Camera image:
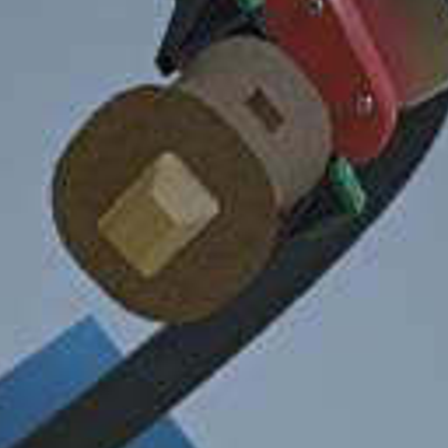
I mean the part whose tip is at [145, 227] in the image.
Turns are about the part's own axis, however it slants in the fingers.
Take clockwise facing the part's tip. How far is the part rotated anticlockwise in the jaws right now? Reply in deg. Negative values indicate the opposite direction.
13
